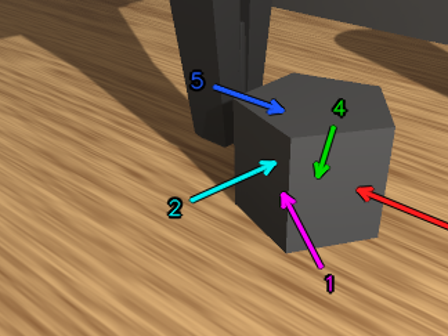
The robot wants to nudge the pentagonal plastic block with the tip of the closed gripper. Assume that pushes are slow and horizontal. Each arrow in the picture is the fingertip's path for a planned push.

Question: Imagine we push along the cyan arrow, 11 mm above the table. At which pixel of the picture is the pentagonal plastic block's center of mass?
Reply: [314, 157]

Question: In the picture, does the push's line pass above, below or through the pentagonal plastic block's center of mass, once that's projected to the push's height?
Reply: Above it

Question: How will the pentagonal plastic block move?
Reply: It slides, and turns clockwise by about 45° (seen from above).
